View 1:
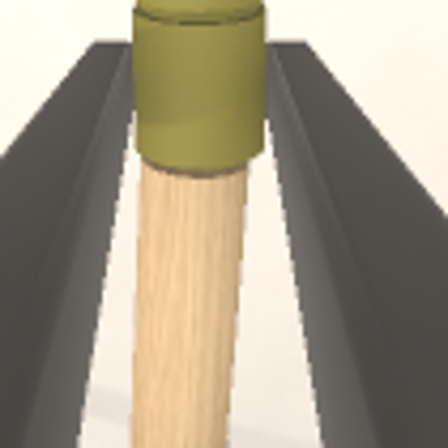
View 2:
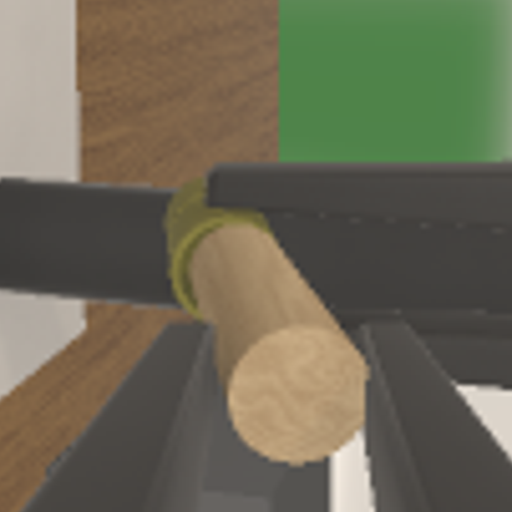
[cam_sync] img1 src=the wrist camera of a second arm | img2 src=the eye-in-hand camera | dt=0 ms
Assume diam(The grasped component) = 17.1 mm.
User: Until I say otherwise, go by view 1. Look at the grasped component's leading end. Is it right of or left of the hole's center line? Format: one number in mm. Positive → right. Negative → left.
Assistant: -0.7
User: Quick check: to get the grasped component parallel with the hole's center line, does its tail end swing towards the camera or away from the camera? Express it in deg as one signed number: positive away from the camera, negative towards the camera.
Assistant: 1
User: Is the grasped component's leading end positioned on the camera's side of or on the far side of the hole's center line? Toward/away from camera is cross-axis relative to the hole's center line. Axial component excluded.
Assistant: Camera's side
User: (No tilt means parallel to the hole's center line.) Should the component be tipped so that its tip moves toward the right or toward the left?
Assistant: Its tip should move toward the left.
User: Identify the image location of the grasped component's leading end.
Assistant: [195, 158]
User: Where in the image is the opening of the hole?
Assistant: [199, 144]
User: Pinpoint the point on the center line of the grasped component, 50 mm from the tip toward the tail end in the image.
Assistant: [180, 412]
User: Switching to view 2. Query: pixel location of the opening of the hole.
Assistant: [228, 272]
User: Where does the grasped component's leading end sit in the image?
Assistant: [237, 271]
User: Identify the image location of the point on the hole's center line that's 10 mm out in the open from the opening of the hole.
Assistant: [232, 287]
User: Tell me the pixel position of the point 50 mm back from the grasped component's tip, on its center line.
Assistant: [275, 345]
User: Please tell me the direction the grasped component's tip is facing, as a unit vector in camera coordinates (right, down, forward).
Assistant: [-0.16, -0.07, 0.98]
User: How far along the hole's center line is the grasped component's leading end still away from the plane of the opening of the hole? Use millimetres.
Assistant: 1.8 mm
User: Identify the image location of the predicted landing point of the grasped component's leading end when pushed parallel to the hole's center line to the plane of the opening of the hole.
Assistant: [236, 268]
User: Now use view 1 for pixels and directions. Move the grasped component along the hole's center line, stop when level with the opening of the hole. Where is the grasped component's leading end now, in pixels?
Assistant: [195, 147]
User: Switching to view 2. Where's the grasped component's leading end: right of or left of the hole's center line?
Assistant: Right
